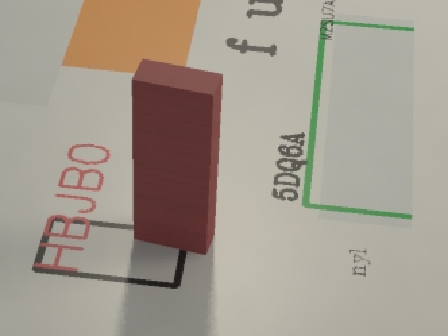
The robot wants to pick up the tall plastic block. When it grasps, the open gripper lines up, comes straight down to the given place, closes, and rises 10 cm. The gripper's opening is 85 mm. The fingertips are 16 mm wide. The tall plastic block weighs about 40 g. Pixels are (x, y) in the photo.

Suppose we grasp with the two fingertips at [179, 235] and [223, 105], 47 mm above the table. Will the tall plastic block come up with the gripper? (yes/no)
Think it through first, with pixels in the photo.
Way in: clear.
The fingers overlap it by 44 mm from their tips.
Width at the pads: 15 mm
Once gripped, the pads press on it head-on.
Weight: about 40 g
Center of mass: [175, 161], 13 mm horizontally from the middle of where it's gripped
The pads can hold that.
Answer: yes
